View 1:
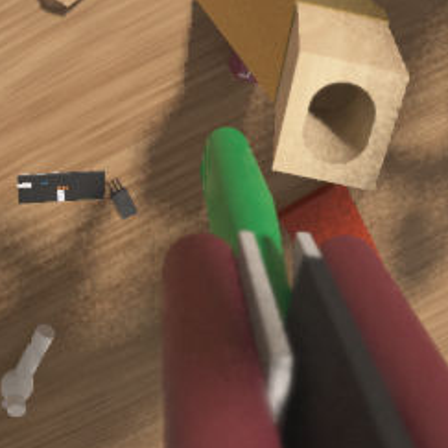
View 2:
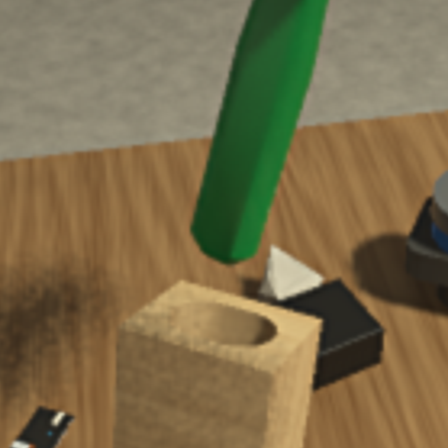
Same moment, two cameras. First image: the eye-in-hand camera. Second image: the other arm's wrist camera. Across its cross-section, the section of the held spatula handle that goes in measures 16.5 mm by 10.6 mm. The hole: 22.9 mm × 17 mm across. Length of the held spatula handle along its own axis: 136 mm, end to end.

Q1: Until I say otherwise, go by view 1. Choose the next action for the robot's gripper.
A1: Swing the held spatula handle's tail end 10 degrees left and 11 degrees away from the camera, pivoting on its leading end. Turn it 2 degrees counterclockwise, as seen from its tail end. Shift the held spatula handle 28.9 mm right and 8.9 mm towards the camera. Then guide it straight in.
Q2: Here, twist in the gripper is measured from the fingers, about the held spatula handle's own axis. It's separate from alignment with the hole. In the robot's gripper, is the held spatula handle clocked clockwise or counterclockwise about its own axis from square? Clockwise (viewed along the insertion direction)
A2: Clockwise
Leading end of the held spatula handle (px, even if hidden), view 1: (222,154)
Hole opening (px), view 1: (338,124)
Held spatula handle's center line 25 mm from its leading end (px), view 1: (231,185)
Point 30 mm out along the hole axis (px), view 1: (346,182)
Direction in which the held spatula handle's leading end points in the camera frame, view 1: [-0.03, -0.45, 0.89]
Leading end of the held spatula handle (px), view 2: (219,253)
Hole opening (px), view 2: (222,323)
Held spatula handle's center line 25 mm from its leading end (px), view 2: (246,159)
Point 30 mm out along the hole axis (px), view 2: (236,180)
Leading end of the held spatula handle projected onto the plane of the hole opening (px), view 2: (218,264)
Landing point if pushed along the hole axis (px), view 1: (223,149)
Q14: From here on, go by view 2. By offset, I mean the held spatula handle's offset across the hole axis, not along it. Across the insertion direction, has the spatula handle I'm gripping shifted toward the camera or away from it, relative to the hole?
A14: It has shifted away from the camera.
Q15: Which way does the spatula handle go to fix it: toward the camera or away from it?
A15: Toward the camera, 30.2 mm.
